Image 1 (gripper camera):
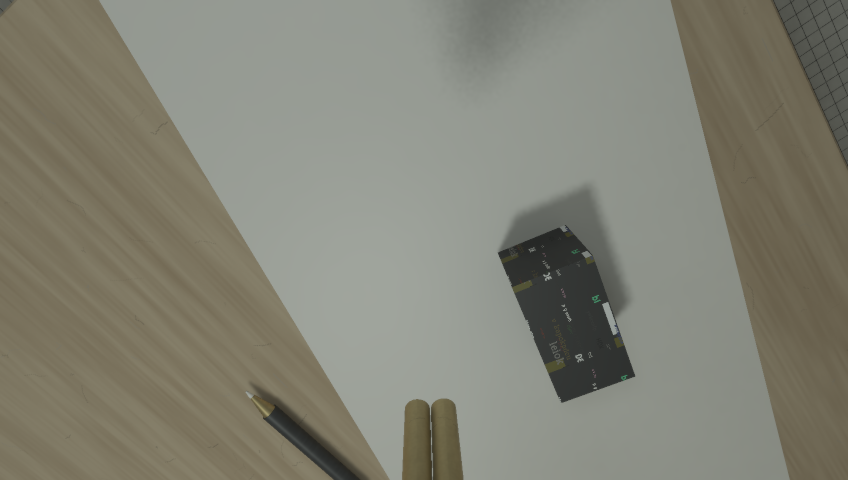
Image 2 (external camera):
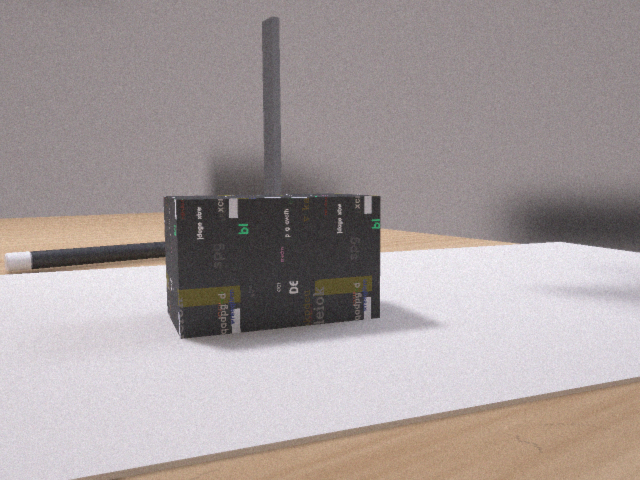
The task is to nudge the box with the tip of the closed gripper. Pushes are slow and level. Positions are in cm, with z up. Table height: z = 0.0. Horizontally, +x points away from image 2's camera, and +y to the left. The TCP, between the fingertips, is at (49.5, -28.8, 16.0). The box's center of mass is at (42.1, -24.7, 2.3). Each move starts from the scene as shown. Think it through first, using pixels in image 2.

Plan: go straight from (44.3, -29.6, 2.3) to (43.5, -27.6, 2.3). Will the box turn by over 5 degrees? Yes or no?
Center of mass: (270, 256)
Path: (389, 248) to (342, 251)
Looking along the push, its line passes 0.3 cm right of the center of mass.
That leaves almost no lever to turn it.
Answer: No

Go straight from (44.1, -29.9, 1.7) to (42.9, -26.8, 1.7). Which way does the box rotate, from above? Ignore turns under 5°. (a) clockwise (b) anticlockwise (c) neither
Center of mass: (270, 256)
Path: (396, 264) to (323, 269)
The line of the push goes through the center of mass.
That leaves almost no lever to turn it.
Answer: c
